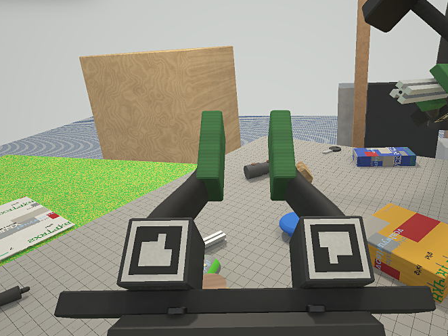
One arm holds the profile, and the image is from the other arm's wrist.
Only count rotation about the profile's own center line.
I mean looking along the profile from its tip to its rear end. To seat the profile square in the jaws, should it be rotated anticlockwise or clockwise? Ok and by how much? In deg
clockwise, 16°
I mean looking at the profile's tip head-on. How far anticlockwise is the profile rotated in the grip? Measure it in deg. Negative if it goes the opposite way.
16
